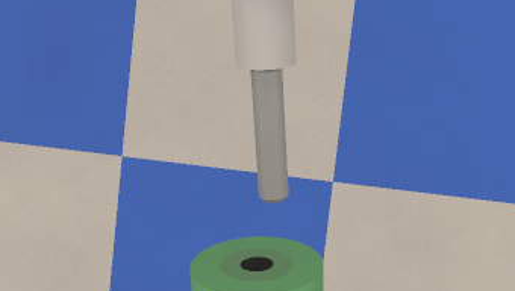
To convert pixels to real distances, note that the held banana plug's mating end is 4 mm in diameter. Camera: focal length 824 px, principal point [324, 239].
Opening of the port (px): [256, 264]
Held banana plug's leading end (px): [274, 199]
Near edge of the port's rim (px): [257, 271]
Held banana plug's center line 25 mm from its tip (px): [262, 7]
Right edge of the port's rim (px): [273, 263]
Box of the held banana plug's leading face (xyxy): [263, 195, 284, 202]
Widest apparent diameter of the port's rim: 34 px
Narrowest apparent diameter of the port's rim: 15 px
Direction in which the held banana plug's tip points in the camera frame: [0.03, 0.93, 0.38]
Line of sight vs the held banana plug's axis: 71 deg
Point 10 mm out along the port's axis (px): [254, 192]
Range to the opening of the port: 10.8 cm
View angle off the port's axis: 63 deg
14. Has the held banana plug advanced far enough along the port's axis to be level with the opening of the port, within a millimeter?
No
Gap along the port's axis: 6.5 mm
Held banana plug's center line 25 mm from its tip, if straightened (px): [268, 8]
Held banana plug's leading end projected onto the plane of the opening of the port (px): [275, 242]
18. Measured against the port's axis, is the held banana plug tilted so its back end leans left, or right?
Left
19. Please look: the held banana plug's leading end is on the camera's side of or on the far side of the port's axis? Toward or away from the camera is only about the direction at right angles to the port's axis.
Far side
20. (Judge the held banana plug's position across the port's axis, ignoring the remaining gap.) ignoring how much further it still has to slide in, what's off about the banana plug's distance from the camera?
it's too far
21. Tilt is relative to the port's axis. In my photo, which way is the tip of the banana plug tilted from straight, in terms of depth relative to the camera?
Toward the camera
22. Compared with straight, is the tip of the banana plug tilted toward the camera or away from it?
The tip is tilted 3° toward the camera.
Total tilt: 3 deg
